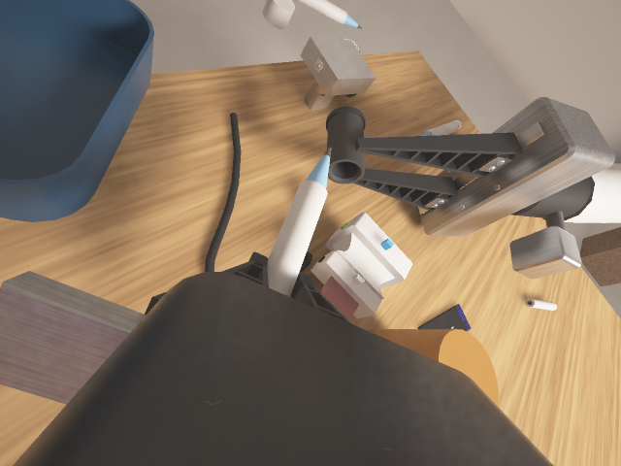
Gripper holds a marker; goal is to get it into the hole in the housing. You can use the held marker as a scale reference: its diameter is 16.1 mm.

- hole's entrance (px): (345, 172)
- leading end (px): (330, 147)
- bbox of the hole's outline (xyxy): [331, 163, 358, 180]
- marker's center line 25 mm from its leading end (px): (317, 179)
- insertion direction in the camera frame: [0.06, -0.89, 0.45]
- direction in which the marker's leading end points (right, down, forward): [0.31, -0.84, 0.45]
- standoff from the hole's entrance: 6.1 mm
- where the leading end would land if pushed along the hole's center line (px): (330, 140)

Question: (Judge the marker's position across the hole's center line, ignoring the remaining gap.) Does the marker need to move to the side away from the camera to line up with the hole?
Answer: Yes

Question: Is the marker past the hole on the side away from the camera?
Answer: No

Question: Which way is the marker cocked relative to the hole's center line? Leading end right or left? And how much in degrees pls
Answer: 15° right

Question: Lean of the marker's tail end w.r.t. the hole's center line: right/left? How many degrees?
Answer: 15° left

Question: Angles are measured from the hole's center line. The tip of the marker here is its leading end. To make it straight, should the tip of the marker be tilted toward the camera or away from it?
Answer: The tip should be tilted 3° toward the camera.

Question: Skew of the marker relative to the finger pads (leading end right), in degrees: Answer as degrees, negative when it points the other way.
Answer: 0
